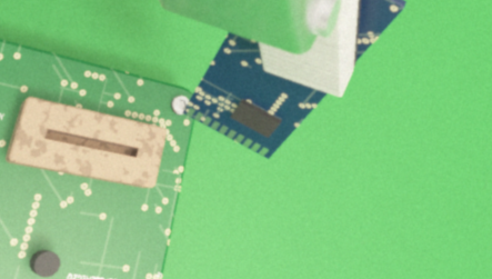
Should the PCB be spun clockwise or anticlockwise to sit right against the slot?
anticlockwise

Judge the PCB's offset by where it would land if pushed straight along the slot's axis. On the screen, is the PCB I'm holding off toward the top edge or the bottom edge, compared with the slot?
bottom

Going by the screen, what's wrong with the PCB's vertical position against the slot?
It's low

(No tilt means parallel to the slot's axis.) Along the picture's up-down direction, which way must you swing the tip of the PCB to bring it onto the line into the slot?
Upward

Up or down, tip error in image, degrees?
Down 20°

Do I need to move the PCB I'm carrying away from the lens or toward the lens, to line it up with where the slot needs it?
I need to move it toward the lens.
